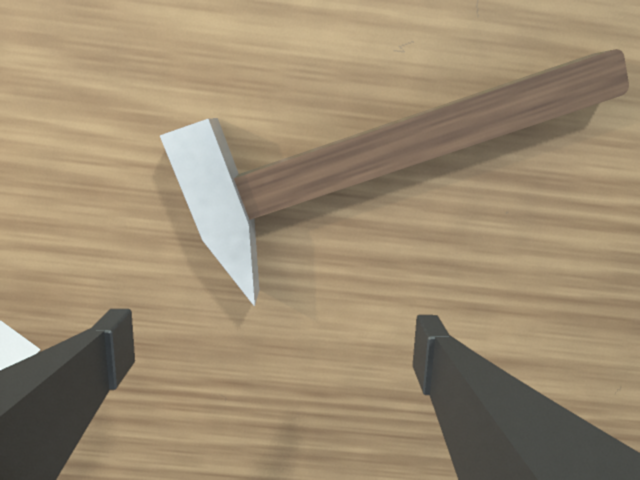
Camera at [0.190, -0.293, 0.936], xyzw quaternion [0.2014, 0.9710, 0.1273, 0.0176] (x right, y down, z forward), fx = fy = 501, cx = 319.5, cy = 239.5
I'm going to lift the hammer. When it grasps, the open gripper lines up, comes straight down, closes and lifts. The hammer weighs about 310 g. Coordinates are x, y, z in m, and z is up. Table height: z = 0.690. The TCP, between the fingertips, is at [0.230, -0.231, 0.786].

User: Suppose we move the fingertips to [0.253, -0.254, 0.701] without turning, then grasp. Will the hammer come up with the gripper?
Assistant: Yes

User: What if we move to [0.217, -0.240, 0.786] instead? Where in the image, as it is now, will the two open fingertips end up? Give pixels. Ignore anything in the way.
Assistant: [155, 297] and [440, 303]

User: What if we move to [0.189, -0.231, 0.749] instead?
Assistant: [260, 254] and [493, 260]

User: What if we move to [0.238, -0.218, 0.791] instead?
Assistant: [125, 386] and [407, 391]

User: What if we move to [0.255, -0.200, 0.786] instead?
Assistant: [112, 438] and [377, 442]
